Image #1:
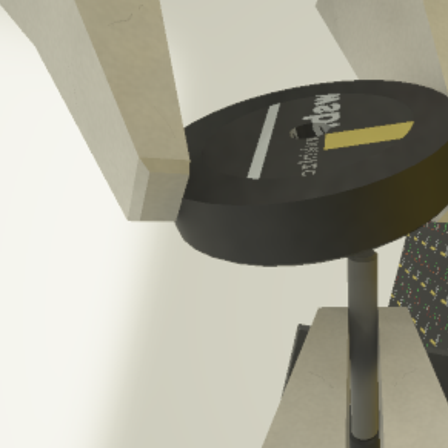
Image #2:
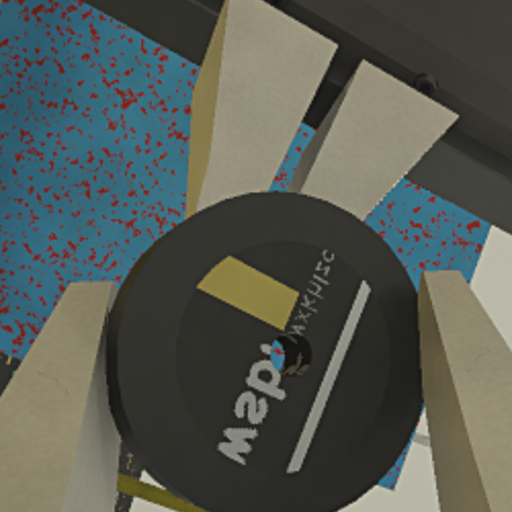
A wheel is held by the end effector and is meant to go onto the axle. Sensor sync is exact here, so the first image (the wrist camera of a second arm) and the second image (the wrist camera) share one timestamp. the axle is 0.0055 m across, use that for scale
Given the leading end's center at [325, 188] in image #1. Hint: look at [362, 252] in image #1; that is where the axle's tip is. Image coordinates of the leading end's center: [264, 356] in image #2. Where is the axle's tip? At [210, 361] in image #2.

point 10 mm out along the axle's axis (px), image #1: [361, 198]
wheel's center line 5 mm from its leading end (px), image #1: [317, 158]
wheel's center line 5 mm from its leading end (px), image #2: [278, 355]
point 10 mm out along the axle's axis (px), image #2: [217, 359]
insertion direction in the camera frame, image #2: [-0.35, 0.11, 0.93]
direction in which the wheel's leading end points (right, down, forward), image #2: [-0.54, 0.11, 0.83]
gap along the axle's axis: 12.7 mm
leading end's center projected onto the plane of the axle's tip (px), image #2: [251, 359]
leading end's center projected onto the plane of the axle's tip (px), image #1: [328, 259]
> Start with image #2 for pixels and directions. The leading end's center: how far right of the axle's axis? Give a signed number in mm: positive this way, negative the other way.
6.3
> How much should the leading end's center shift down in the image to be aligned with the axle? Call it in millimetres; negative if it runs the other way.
0.4
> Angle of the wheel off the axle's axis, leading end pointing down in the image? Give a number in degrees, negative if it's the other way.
0.4
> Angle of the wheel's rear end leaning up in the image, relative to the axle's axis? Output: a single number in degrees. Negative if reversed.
0.4
